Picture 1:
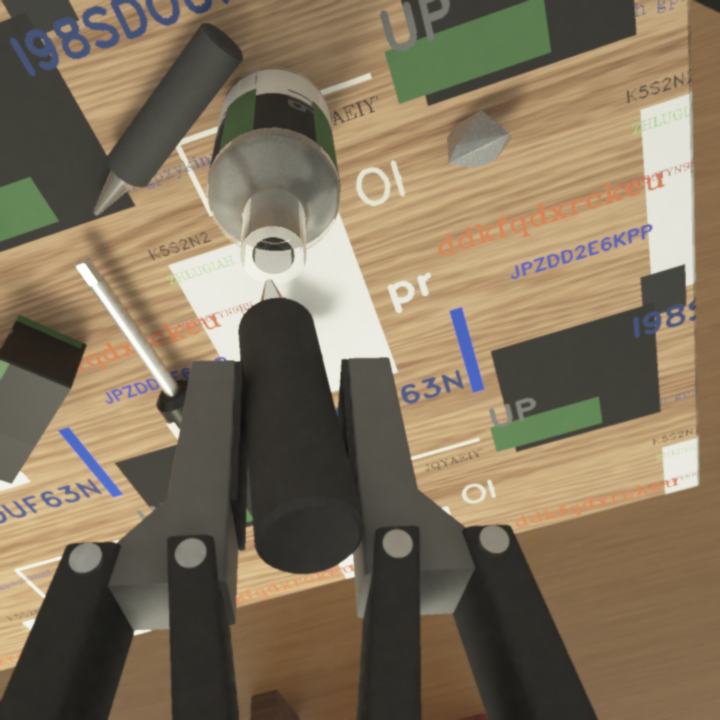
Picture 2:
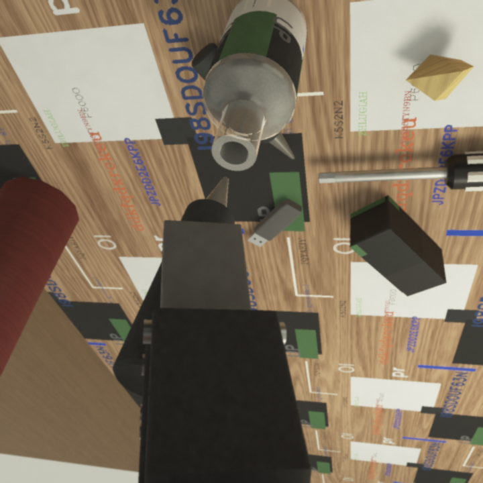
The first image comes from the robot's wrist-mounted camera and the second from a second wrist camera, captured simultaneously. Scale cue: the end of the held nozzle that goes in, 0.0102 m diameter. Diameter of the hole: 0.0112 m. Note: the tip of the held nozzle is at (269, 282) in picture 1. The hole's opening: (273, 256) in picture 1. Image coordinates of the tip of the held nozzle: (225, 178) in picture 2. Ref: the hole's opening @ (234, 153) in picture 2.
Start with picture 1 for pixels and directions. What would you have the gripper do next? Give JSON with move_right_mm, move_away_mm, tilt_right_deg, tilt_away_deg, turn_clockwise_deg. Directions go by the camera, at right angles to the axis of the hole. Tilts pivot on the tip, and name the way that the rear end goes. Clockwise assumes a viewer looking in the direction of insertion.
{"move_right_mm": 1.0, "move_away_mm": 0.4, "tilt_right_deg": -5, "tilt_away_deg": 4, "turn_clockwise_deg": 0}
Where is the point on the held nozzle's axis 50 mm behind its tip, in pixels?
(289, 407)
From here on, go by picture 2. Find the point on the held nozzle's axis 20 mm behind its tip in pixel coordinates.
(211, 213)
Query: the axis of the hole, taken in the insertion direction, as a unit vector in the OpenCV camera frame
[0.16, -0.74, 0.65]
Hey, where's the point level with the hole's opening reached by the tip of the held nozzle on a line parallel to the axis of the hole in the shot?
(232, 154)
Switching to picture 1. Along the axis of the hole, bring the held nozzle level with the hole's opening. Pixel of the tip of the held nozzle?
(269, 254)
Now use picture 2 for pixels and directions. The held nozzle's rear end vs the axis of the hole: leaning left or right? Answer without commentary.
left
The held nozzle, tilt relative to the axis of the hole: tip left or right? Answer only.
right
